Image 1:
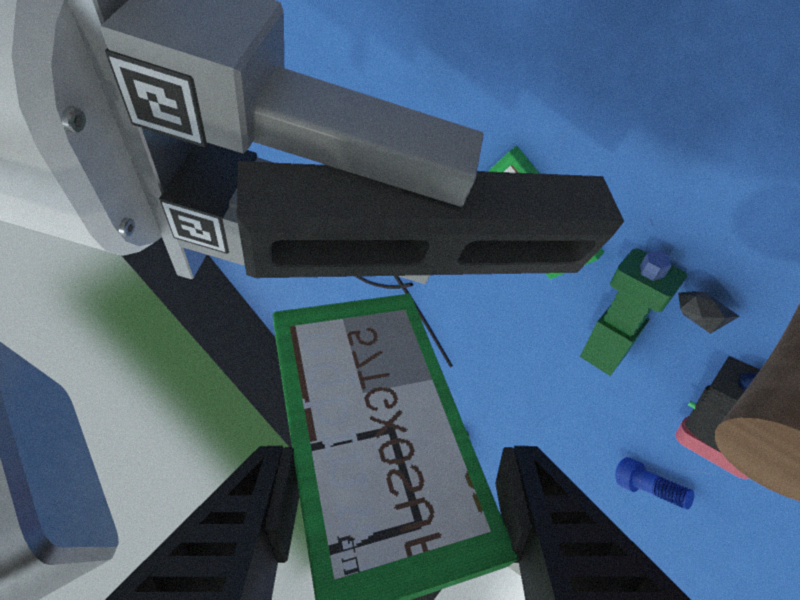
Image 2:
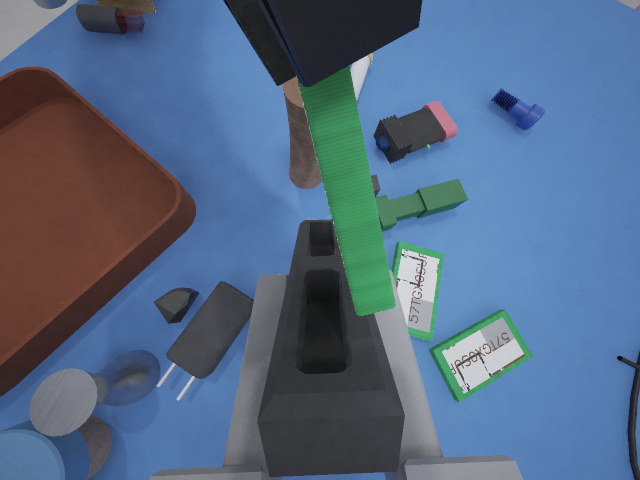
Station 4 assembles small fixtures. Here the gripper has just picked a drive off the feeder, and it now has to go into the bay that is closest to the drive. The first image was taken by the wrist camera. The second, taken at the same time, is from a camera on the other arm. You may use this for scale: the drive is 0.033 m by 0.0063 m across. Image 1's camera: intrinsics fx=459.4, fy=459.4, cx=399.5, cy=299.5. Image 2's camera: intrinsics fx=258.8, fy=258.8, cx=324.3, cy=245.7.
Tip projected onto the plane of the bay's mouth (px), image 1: x=340, y=274
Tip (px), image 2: x=360, y=270
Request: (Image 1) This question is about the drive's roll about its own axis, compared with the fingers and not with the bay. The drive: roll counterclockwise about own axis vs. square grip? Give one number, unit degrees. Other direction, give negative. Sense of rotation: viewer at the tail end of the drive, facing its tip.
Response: -7.8
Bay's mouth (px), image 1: x=352, y=254
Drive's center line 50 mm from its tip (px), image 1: x=405, y=529
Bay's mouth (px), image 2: x=321, y=306
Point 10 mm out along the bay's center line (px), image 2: x=320, y=268
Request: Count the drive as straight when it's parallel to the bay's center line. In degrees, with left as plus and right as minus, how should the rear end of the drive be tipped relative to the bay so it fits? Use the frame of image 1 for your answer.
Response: +7.9°
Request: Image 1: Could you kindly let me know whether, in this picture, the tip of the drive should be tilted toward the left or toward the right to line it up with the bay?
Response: The tip should be tilted toward the right.
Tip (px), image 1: x=344, y=310
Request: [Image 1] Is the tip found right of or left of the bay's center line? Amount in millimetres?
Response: Left, 3 mm
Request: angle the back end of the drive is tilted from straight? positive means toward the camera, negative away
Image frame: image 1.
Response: +11.1°
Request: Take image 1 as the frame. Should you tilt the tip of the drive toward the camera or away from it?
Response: toward
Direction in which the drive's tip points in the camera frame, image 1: [-0.28, -0.74, 0.61]
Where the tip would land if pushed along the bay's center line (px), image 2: x=359, y=309
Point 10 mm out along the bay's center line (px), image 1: x=356, y=290
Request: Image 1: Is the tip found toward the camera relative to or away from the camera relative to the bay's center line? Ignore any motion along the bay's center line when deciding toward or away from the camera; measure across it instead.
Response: Away
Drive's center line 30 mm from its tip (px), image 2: x=325, y=121
